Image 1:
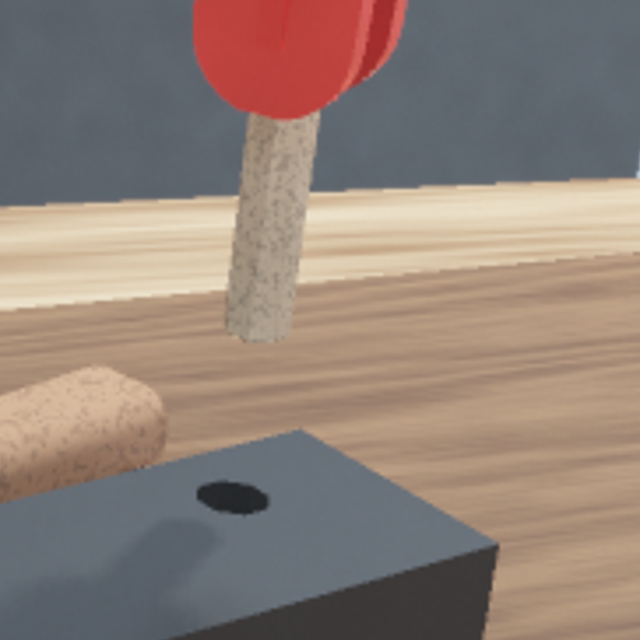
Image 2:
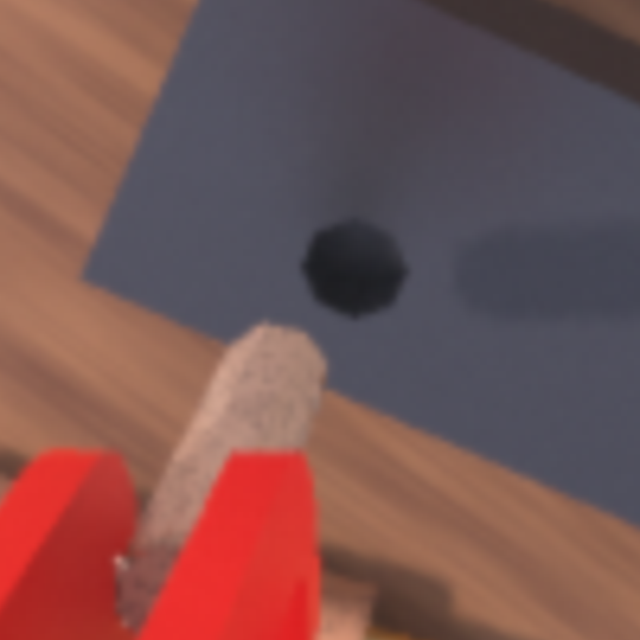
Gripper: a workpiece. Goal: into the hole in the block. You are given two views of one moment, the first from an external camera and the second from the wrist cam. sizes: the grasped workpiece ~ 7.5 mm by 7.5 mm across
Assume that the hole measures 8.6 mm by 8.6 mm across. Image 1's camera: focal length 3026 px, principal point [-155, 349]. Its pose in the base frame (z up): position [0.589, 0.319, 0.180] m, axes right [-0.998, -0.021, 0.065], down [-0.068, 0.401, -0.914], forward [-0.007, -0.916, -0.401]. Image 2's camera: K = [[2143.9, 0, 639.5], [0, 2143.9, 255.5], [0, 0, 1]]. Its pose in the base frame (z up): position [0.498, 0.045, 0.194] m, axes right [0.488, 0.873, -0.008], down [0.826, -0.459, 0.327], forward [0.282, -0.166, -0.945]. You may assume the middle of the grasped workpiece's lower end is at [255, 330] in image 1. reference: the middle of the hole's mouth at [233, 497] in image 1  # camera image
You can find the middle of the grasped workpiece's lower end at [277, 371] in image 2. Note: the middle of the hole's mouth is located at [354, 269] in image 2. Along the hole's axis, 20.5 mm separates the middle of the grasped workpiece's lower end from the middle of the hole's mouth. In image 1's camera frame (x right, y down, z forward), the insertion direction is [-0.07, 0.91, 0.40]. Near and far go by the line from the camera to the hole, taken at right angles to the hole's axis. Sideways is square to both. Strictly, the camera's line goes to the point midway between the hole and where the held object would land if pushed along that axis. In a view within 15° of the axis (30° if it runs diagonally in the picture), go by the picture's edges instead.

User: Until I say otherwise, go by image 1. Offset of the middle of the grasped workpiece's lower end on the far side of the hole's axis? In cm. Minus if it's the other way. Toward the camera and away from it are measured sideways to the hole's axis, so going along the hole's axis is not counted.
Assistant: +0.3

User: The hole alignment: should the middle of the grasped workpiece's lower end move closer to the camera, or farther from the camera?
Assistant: Closer

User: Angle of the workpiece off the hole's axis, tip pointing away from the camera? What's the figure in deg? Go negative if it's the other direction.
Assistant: 0

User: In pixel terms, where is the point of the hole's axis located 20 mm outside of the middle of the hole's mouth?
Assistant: [252, 346]

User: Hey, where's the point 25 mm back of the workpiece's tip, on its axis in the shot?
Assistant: [281, 132]

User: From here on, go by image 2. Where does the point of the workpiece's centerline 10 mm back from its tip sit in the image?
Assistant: [253, 424]

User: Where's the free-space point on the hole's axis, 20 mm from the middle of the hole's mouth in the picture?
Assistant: [320, 355]

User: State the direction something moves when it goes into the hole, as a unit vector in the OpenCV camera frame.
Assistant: [0.01, -0.33, 0.95]

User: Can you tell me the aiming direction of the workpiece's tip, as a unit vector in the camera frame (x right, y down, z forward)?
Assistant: [0.01, -0.33, 0.95]

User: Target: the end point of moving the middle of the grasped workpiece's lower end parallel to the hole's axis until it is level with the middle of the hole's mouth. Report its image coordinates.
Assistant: [317, 281]

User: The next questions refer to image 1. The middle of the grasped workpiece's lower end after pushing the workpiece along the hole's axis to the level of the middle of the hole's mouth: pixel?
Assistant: [235, 485]
